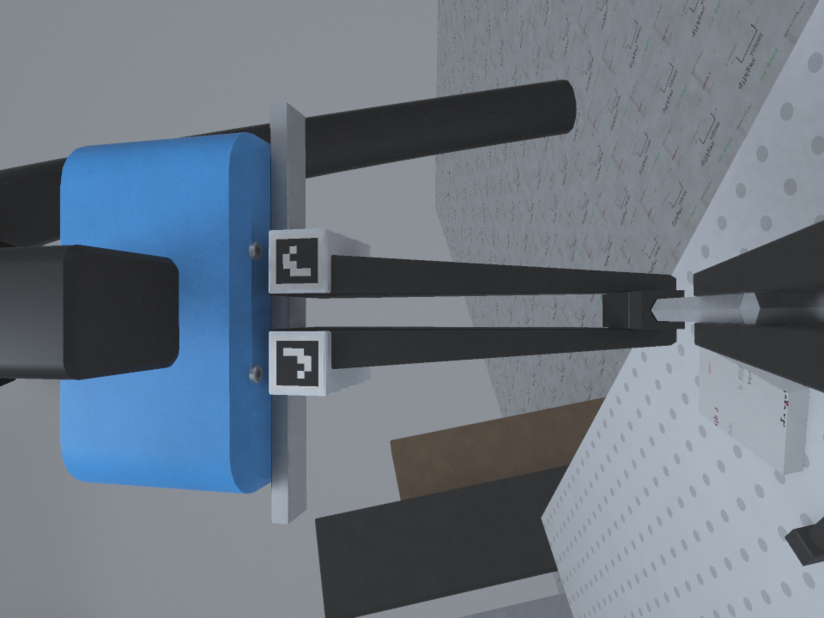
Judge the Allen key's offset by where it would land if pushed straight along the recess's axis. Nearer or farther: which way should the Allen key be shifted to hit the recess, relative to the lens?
Farther
